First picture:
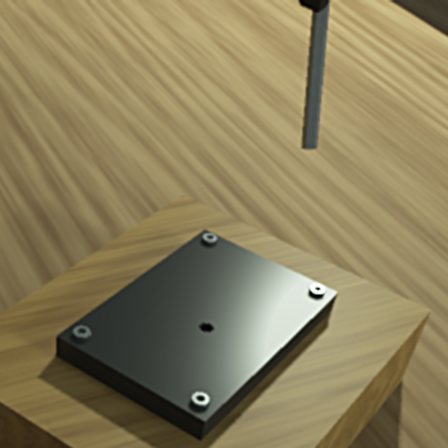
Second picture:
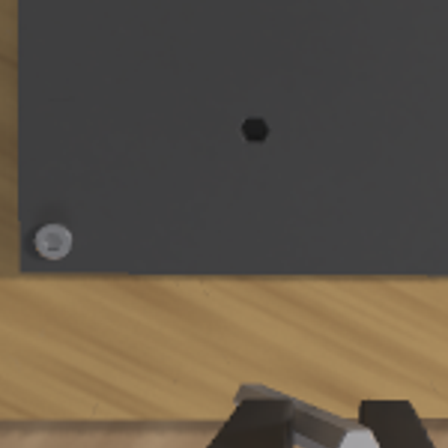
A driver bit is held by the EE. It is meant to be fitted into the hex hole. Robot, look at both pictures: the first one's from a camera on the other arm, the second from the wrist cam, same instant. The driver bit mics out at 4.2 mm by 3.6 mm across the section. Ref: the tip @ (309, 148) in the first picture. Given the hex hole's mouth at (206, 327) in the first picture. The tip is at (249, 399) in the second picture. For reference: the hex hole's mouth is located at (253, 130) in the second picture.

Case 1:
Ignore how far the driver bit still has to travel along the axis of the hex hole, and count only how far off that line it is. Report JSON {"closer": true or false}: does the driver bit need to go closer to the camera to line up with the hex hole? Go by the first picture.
{"closer": false}
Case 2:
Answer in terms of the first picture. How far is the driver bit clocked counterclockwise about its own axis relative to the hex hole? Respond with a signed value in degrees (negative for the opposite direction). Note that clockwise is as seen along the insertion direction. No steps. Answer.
1
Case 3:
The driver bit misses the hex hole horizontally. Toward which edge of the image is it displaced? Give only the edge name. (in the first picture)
right
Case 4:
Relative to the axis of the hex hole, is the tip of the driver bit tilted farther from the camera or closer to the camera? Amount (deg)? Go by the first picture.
closer, 16 degrees
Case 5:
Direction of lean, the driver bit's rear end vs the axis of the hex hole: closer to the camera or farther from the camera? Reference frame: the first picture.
farther
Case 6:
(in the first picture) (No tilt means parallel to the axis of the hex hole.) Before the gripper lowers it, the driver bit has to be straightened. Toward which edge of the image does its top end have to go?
Right
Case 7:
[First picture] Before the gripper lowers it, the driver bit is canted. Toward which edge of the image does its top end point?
Left
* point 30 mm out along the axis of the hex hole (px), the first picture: (222, 249)
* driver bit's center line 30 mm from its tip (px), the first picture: (319, 23)
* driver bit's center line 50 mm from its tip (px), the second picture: (347, 445)
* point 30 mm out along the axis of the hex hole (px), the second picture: (249, 172)
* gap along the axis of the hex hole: 70 mm
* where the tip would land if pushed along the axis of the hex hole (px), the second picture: (259, 244)
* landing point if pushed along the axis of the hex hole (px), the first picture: (256, 351)
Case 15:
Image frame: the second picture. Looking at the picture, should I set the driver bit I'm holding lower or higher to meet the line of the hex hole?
higher
